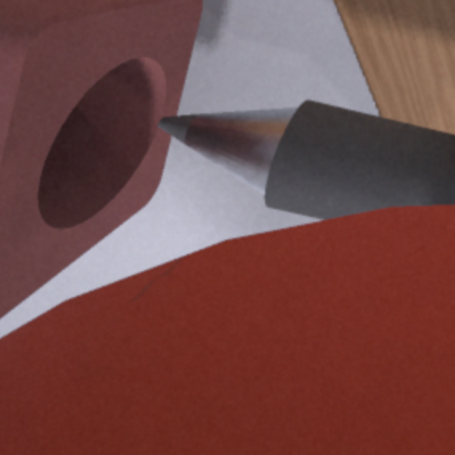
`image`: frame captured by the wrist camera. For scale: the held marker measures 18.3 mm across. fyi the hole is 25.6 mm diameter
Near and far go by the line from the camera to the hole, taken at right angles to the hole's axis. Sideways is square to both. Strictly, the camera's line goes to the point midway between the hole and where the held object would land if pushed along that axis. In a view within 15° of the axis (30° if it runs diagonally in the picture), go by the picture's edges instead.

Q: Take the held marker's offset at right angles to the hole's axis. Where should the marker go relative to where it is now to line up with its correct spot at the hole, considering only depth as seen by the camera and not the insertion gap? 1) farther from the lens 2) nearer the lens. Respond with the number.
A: 2
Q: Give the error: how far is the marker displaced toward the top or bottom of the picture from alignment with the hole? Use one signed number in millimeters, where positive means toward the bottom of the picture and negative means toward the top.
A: -4 mm
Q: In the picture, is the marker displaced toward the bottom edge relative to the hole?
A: No
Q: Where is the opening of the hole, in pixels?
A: (111, 138)
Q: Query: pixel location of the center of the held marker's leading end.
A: (161, 122)
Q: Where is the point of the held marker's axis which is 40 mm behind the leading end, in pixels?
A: (389, 174)
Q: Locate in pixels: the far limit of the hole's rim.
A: (150, 145)
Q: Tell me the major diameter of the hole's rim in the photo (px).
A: 195 px
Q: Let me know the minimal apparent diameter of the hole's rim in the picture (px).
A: 86 px
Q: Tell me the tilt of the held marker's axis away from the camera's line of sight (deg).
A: 66°
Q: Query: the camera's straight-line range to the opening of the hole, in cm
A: 10.8 cm
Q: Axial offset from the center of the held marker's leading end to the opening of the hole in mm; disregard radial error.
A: 2 mm
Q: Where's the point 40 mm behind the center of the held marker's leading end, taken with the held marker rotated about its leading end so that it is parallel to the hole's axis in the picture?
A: (389, 174)
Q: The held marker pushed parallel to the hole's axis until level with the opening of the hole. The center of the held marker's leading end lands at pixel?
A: (150, 119)
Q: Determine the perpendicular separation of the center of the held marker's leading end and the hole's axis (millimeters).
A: 9 mm
